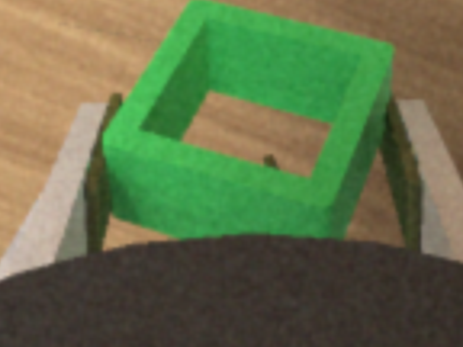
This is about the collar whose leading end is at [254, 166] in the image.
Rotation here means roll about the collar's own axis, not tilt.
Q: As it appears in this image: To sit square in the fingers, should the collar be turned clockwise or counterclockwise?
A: Counterclockwise
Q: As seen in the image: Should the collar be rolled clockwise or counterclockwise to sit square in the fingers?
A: Counterclockwise
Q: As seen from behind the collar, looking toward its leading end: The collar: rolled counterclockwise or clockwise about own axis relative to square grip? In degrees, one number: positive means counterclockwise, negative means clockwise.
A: -21
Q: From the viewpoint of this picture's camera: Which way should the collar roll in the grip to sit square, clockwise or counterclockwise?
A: Counterclockwise
